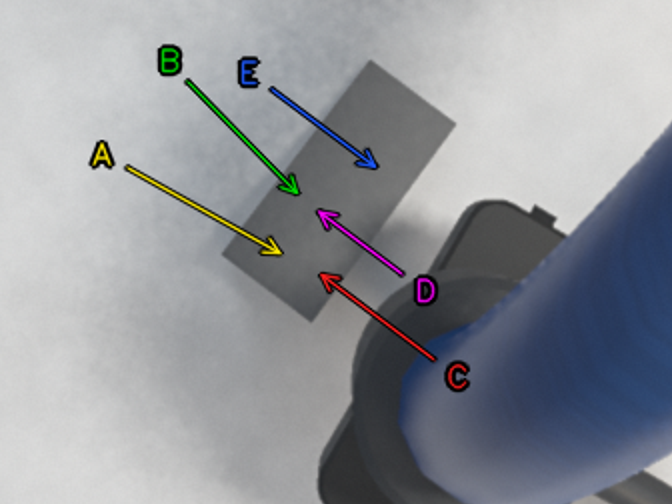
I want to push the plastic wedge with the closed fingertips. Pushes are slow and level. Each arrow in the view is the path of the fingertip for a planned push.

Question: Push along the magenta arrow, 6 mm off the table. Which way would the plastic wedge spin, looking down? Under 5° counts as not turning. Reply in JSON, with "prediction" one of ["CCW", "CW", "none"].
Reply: {"prediction": "none"}
